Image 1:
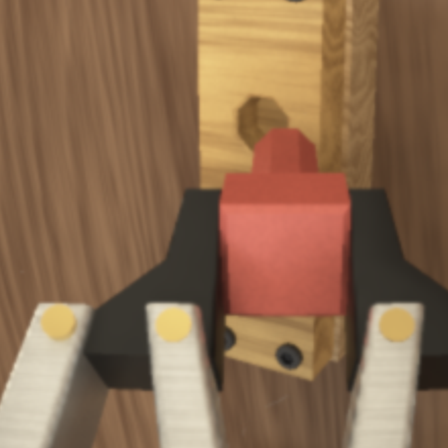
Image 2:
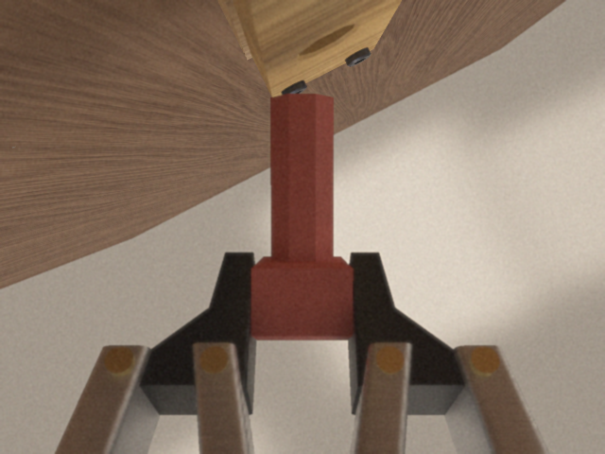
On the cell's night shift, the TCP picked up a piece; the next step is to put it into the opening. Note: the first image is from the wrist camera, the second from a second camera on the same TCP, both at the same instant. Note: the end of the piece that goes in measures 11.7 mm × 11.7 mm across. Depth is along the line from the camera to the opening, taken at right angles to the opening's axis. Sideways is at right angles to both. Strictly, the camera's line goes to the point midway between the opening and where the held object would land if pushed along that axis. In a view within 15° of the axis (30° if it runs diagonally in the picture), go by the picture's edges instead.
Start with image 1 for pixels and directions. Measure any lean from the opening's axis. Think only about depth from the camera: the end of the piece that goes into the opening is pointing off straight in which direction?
Away from the camera
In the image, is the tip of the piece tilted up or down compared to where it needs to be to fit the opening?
up
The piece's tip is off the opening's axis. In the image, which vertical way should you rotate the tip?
Down
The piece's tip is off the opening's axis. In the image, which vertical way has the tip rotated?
Up
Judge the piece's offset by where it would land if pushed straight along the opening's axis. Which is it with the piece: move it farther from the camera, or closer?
Move it farther from the camera, 6.6 mm.
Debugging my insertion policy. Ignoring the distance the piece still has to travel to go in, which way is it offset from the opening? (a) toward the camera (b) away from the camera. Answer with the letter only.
a
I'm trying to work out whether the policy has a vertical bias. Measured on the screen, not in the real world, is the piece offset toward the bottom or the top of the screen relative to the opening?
Bottom
